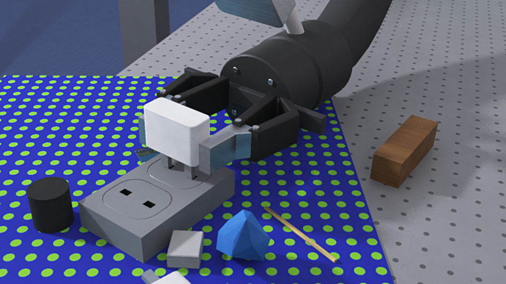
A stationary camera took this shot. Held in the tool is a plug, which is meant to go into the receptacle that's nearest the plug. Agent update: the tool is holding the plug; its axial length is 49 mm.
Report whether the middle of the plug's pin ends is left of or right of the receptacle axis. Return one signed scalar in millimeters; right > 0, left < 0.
-1
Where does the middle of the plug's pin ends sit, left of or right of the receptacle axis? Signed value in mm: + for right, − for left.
-1
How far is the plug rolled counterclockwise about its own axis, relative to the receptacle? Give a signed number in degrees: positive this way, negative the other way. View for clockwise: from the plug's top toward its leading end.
1
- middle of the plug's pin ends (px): (178, 171)
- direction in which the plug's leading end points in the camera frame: [-0.04, 0.85, 0.52]
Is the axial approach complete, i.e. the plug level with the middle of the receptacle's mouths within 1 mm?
yes
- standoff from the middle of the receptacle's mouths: 0 mm
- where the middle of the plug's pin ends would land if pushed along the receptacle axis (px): (178, 172)
